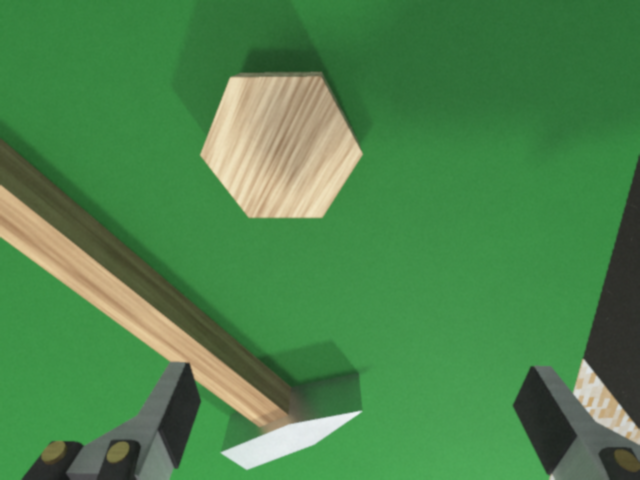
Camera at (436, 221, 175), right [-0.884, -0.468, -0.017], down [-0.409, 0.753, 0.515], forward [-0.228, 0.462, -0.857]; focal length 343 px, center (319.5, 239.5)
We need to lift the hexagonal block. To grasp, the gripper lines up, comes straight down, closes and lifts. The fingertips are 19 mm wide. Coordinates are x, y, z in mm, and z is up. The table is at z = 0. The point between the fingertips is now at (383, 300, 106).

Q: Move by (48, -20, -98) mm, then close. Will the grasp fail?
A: No
